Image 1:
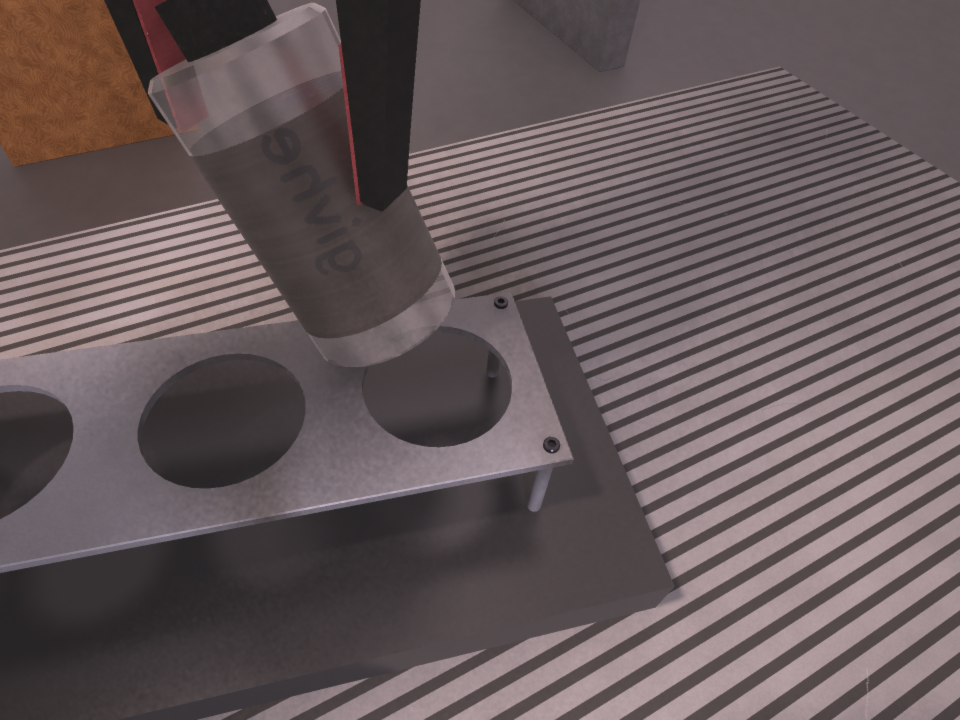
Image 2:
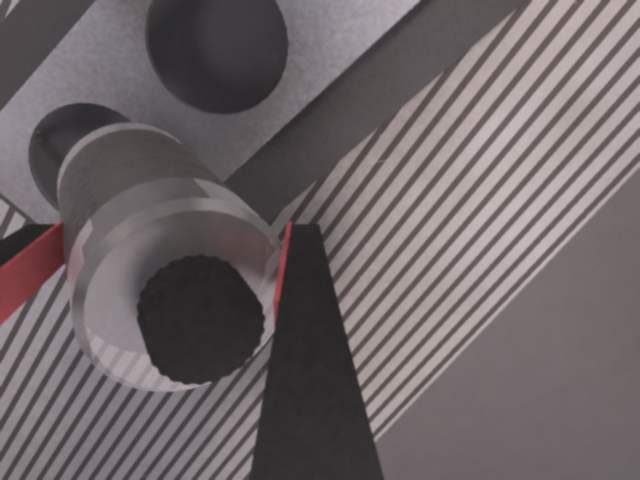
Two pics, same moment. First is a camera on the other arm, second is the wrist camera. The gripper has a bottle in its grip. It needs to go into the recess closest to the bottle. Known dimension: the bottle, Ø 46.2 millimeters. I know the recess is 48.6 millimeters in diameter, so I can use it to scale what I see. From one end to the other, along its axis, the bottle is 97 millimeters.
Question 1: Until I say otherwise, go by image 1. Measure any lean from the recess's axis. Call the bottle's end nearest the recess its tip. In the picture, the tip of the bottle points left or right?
right
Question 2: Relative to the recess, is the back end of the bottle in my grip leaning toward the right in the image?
No
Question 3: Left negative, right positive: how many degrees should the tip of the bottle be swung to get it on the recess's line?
-22.3°
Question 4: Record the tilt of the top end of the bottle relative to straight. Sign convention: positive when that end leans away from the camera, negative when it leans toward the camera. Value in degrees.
16.4°
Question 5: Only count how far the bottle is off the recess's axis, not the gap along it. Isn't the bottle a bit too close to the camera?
No
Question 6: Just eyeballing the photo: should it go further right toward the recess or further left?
It should go further right.
